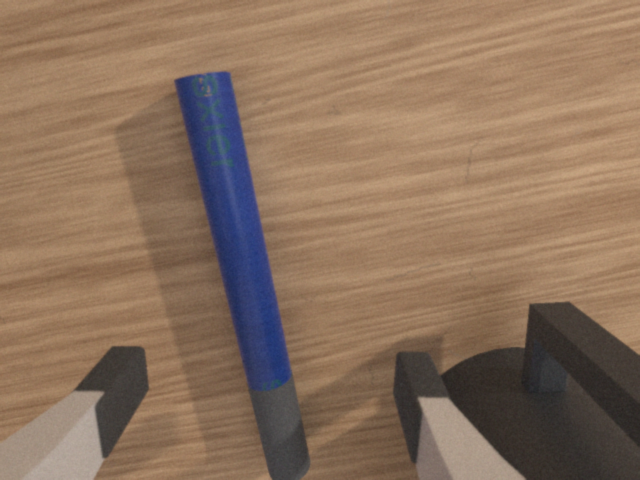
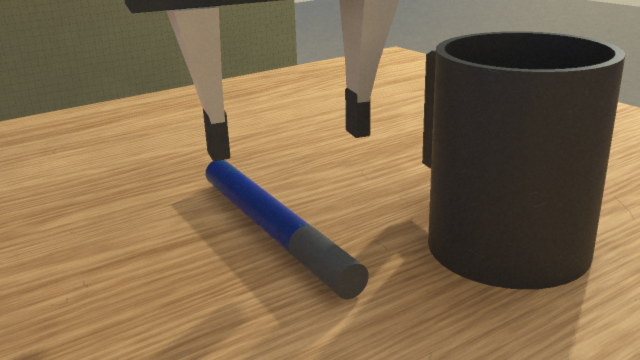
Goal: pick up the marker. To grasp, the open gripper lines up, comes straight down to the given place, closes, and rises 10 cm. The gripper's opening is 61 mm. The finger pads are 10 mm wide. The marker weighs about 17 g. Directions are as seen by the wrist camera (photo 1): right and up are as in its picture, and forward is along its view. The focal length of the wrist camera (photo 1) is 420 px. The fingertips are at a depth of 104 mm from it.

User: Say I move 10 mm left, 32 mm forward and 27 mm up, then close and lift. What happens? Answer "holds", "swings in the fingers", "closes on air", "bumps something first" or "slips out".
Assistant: holds

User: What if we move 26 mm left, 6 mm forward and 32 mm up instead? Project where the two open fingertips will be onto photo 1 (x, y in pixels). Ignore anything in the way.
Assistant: (59, 239) and (292, 245)

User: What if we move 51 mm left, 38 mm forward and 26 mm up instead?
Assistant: (44, 255) and (225, 259)
